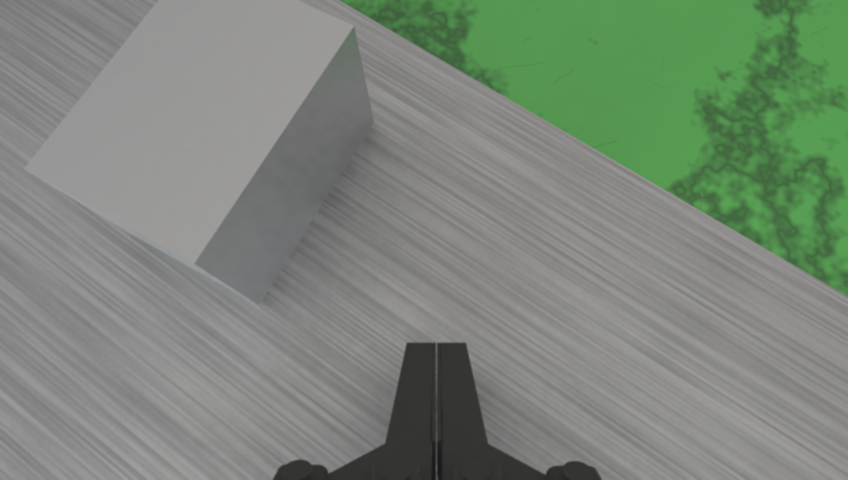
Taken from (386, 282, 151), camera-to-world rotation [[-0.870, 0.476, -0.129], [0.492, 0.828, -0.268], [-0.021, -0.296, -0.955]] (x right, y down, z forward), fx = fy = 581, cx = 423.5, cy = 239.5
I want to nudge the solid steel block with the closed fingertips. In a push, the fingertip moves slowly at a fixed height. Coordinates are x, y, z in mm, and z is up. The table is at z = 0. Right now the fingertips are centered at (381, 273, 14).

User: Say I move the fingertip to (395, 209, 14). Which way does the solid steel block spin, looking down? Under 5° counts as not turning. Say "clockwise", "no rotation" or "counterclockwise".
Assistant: no rotation

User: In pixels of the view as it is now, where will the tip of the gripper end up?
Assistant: (262, 180)
